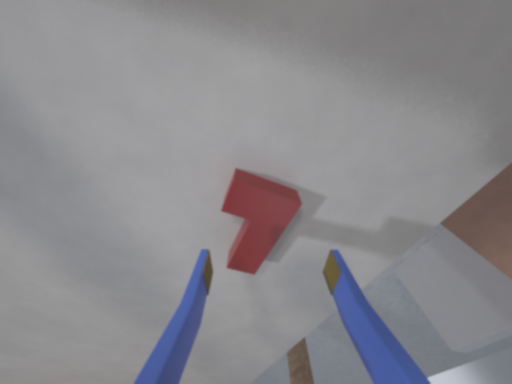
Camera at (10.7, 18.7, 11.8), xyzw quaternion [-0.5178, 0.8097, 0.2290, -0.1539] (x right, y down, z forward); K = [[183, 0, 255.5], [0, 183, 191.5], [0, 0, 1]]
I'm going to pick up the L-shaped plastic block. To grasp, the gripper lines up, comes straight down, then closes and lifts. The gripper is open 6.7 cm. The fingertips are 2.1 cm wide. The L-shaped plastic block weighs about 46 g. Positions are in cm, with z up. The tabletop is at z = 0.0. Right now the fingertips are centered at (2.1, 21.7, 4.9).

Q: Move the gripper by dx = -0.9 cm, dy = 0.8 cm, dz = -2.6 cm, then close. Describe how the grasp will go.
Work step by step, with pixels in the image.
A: Open fingertips: (215, 241) and (306, 241)
Their height above the table: 2.3 cm
Way in: clear.
Between the pads: nothing. They close 0.5 cm short of it.
Answer: The fingers miss it, and close on air.

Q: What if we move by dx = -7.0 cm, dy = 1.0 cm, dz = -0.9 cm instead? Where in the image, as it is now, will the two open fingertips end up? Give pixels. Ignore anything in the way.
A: (248, 305) and (329, 305)

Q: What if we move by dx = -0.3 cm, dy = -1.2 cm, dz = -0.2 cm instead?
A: (232, 255) and (346, 255)
